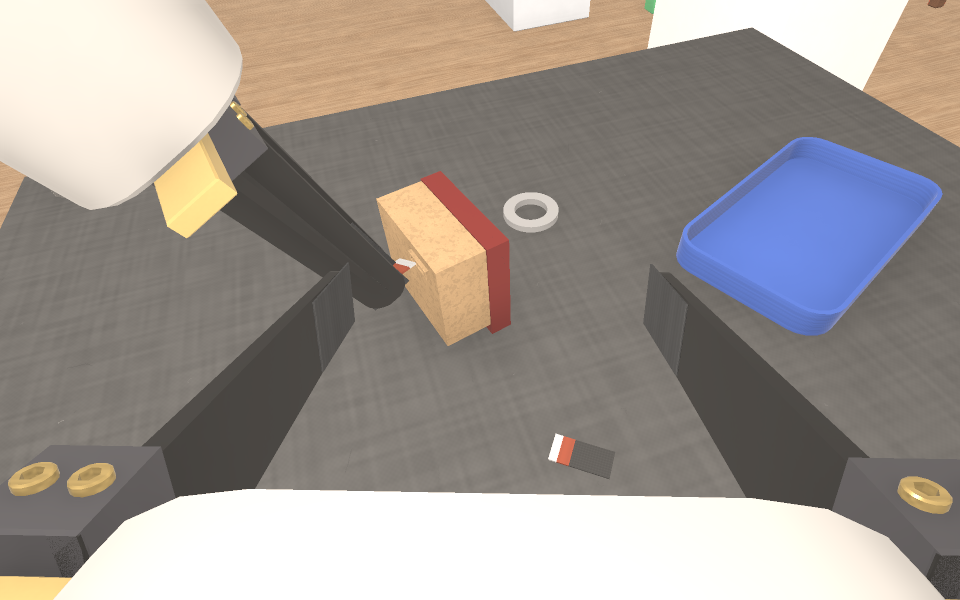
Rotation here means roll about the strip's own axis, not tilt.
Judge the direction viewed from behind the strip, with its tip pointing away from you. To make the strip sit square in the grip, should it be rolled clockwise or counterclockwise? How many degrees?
Clockwise, 22°
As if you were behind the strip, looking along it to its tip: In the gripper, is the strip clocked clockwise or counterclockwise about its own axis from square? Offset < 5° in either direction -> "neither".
Counterclockwise
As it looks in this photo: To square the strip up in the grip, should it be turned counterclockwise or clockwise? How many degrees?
Clockwise, 22°
